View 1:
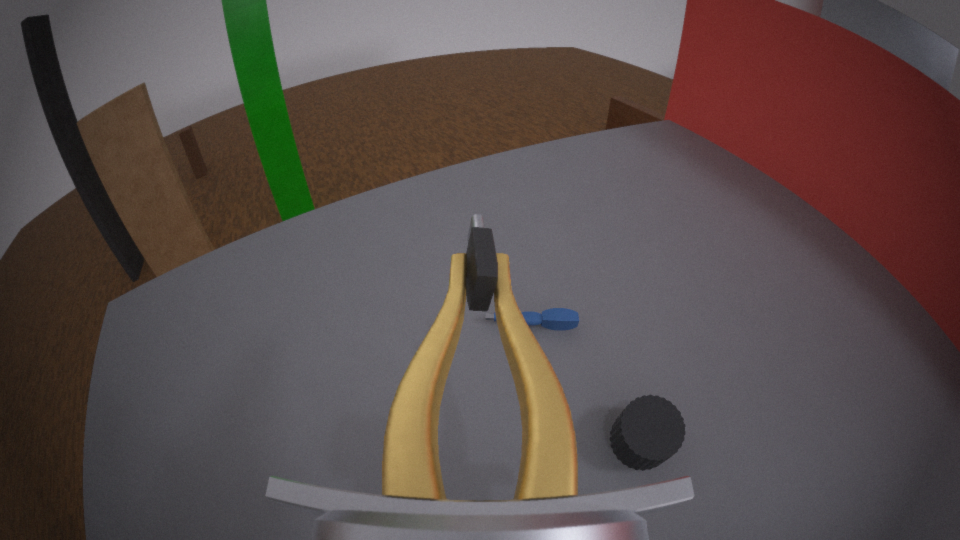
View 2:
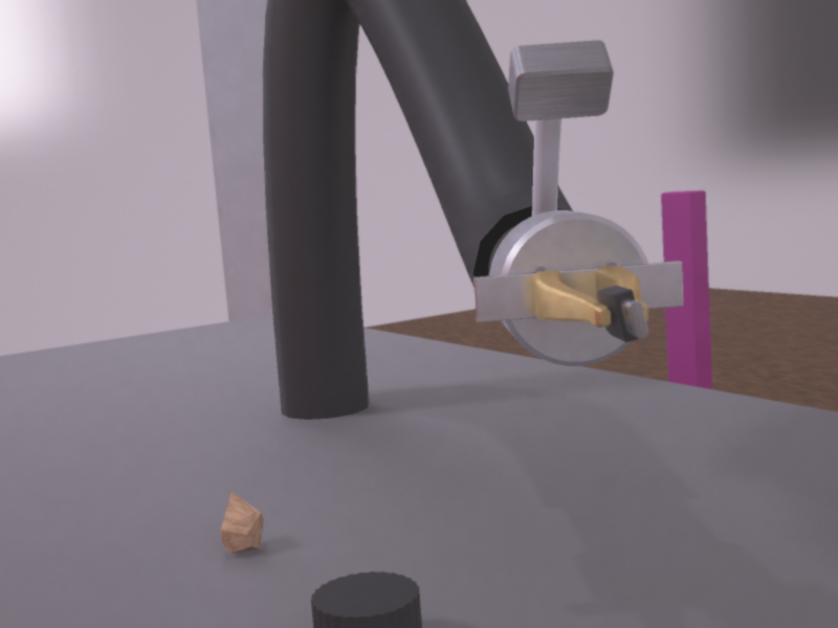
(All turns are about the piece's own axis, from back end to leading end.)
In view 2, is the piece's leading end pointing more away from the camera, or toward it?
toward
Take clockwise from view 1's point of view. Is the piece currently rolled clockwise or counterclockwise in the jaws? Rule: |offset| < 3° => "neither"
clockwise
